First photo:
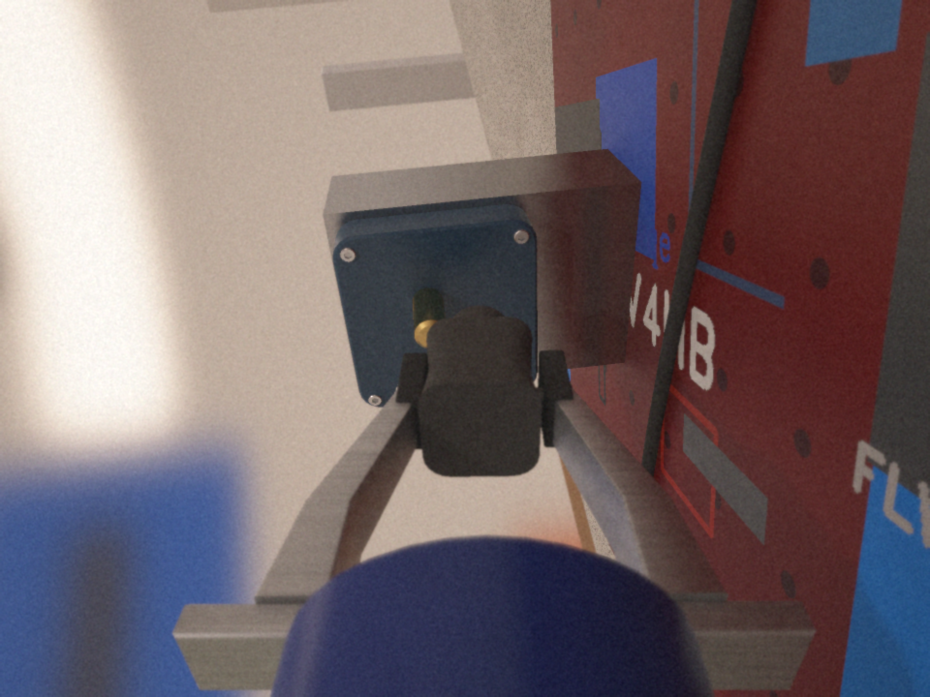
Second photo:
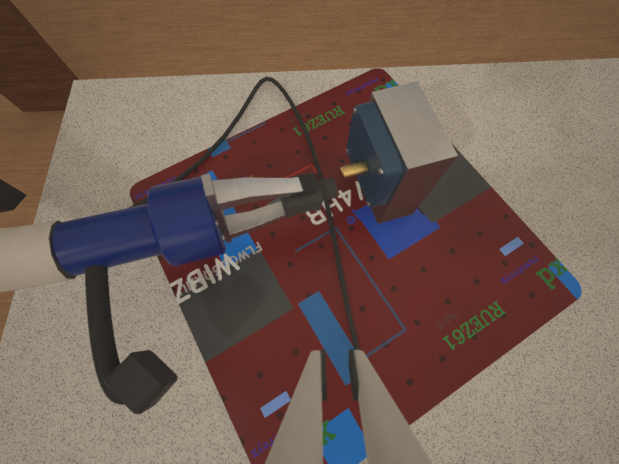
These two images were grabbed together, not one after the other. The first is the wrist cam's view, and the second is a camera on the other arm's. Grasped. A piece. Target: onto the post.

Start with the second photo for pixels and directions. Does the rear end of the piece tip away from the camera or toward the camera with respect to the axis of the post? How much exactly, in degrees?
toward, 6 degrees
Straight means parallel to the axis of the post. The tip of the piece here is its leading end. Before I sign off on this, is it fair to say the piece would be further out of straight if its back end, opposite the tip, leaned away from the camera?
No
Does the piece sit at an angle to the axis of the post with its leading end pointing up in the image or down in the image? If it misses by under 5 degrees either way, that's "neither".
neither
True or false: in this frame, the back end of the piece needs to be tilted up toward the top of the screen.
False
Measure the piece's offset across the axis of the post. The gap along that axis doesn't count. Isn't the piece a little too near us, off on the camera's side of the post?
No
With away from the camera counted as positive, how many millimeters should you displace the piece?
-11 mm
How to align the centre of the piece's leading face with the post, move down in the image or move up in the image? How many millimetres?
up, 10 mm
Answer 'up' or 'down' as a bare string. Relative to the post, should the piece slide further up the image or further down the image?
up
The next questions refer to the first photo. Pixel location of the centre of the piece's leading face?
[479, 331]
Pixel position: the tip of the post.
[431, 336]
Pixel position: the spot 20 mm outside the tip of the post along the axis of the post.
[435, 374]
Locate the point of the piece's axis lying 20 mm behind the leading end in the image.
[479, 369]
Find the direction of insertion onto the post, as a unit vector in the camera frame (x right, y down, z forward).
[-0.09, -0.55, 0.83]
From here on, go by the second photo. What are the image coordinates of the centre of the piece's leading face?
[333, 187]
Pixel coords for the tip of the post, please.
[340, 173]
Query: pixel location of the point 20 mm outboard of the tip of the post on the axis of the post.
[318, 179]
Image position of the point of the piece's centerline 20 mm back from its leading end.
[312, 192]
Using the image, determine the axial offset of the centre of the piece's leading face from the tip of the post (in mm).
7 mm
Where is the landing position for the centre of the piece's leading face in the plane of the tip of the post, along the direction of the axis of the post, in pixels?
[340, 185]
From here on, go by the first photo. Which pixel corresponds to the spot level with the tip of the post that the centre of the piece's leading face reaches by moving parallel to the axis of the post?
[476, 320]
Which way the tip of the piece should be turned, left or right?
It should be turned to the left.
